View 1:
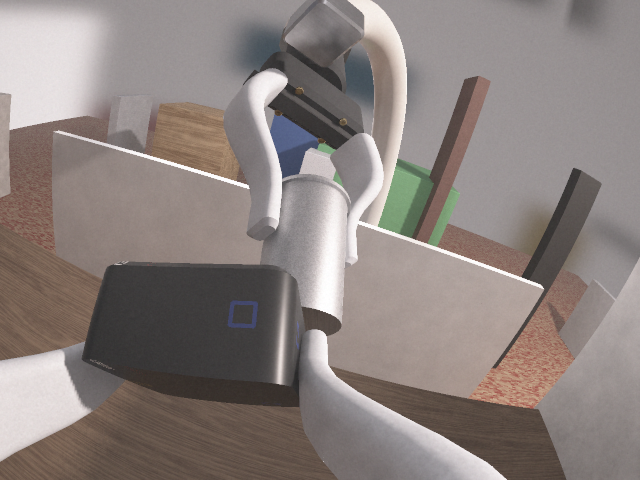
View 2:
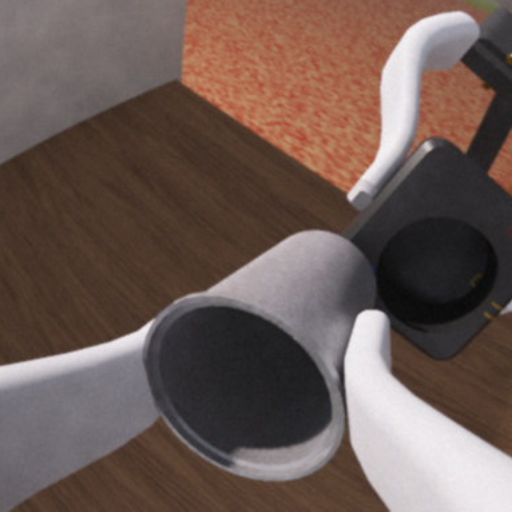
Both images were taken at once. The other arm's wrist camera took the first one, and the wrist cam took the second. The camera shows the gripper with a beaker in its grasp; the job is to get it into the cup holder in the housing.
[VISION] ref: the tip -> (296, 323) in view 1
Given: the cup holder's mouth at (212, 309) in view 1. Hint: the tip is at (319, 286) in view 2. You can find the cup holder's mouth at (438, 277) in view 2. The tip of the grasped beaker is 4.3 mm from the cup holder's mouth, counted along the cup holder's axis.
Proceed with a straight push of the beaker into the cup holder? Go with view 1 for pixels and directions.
Not yet. Tilt the beaker's rear end 3 degrees left, pivoting on its tip. Shift the beaker 28.8 mm left and 17.8 mm toward the camera. Then push it straight in.
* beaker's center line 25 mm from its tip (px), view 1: (302, 265)
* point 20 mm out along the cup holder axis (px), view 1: (221, 254)
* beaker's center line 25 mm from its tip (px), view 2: (292, 322)
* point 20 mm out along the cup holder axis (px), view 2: (442, 304)
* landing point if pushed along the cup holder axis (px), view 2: (322, 281)
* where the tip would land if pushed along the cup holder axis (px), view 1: (296, 335)
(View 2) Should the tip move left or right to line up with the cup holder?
right
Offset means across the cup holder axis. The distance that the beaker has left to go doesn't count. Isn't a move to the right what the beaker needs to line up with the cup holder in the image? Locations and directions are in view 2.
Yes
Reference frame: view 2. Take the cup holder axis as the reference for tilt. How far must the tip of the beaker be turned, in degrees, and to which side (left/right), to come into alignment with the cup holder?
3 degrees, left
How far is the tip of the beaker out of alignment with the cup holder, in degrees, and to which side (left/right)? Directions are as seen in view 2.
3 degrees, right
